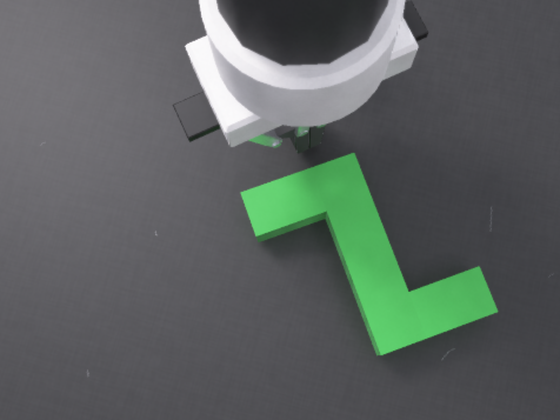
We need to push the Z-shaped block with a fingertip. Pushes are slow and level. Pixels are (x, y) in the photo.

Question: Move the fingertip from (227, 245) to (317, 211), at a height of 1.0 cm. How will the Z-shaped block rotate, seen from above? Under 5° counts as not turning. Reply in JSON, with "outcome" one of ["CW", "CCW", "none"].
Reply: {"outcome": "CW"}
